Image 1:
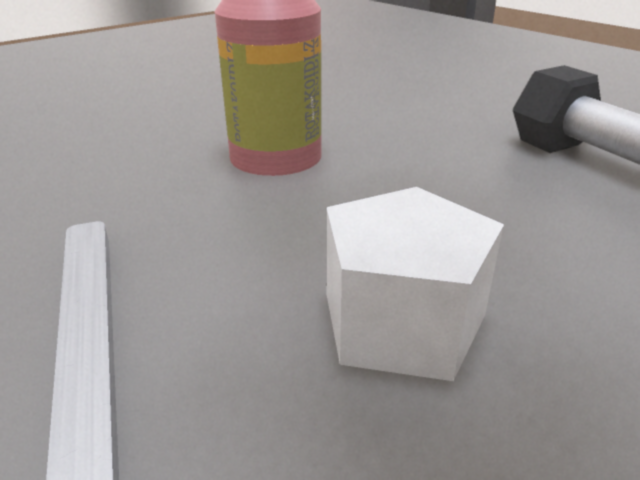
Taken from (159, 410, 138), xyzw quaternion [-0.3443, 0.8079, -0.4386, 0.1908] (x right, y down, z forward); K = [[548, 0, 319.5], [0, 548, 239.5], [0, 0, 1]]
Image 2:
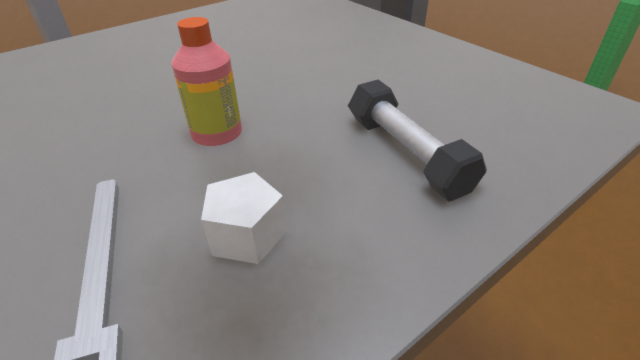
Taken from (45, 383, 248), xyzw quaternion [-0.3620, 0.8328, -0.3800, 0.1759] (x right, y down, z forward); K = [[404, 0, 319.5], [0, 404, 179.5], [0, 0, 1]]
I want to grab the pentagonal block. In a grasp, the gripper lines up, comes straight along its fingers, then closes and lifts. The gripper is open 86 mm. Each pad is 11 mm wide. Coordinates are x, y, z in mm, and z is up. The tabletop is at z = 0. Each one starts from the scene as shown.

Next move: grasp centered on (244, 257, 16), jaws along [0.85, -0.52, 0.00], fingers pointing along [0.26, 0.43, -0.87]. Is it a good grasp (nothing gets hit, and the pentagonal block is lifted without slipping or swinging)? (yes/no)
no

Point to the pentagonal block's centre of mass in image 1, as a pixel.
(406, 278)

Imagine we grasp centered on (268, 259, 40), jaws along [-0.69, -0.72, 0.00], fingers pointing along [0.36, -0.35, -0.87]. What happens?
It slips out as the fingers close.

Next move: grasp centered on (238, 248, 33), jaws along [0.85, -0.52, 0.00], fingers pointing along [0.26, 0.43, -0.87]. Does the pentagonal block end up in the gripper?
No

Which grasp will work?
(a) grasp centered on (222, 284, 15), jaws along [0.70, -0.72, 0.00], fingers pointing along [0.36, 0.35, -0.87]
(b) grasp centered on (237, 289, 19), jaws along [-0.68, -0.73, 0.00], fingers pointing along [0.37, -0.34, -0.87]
(b)
